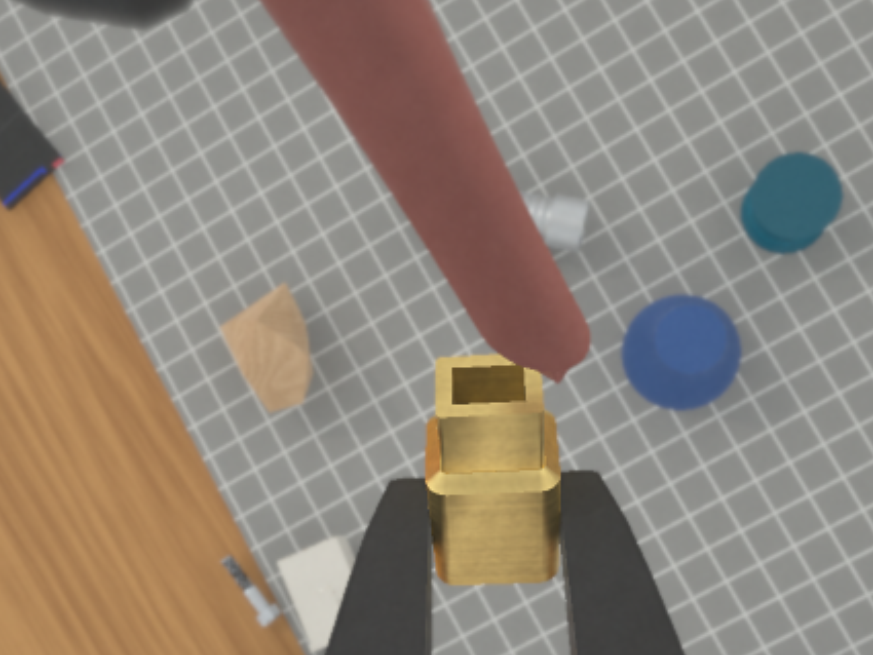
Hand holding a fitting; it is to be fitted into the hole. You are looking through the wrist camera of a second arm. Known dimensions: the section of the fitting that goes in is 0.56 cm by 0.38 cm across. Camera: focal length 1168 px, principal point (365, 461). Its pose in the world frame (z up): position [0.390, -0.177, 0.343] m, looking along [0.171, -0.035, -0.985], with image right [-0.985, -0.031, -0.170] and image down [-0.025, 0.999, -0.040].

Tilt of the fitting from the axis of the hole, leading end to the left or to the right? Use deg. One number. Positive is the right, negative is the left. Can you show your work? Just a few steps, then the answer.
Leading end at (545, 351)
30 mm back along its center line: (447, 179)
If it were straight, that would be at (547, 15)
The difference has a component of 102.5 px to the left
At about 16.0 px/mm, that's 102.5 / 16.0 = 6.4 mm
Its rear end leans asin(6.4 / 30) = 12° that way, so its leading end points to the right
So: +12

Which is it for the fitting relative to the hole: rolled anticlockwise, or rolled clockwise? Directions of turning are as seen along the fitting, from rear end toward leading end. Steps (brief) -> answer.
Across its leading end, its midline runs from (532, 369) to (559, 333)
Matched to the hole, that would run from (548, 371) to (543, 330)
So it's rolled about 43° clockwise
So: Clockwise

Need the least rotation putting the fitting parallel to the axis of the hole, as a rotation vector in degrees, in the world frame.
[26, -9, -7]

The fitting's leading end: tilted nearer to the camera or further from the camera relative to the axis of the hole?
Further

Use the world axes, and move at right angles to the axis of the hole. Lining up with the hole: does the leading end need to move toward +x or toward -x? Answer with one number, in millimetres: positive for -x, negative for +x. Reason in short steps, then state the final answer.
Move to the right ≈ -4.9 mm, along [-1.00, -0.05, -0.04]
Move further from the camera ≈ 0.0 mm, along [0.06, -0.78, -0.63]
x: -4.9 × -1.0 + 0.0 × 0.06 = 4.9 mm
So: -4.9

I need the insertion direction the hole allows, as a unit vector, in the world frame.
[0.00, 0.63, -0.78]

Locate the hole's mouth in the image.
(488, 384)

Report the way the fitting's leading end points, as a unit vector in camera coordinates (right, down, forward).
[0.34, 0.26, 0.90]

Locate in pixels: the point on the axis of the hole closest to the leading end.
(486, 353)

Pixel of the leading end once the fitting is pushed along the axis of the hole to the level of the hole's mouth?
(545, 382)
